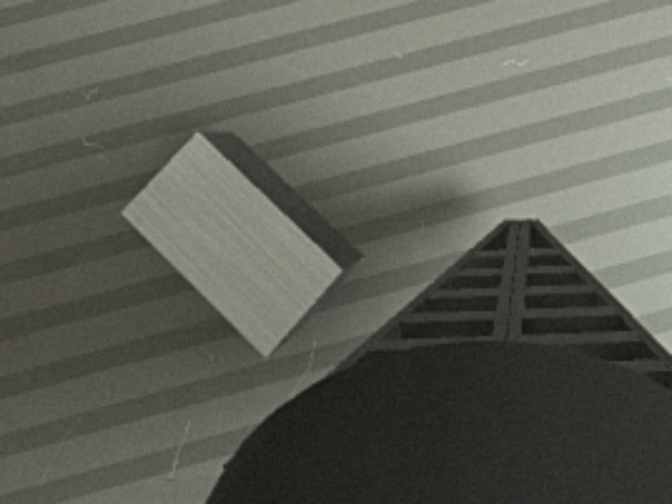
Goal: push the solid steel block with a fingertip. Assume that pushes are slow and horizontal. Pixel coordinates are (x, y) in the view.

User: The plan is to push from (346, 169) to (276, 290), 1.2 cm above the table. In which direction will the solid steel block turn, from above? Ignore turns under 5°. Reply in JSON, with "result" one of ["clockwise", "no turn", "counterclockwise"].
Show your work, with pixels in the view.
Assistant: In the view, it goes mostly down.
The center of mass is at (247, 235). Projected to the push's height, it's at (240, 238).
The push's line passes right of the center of mass.
Pushing down, right of the center of mass, turns it clockwise.
Answer: {"result": "clockwise"}
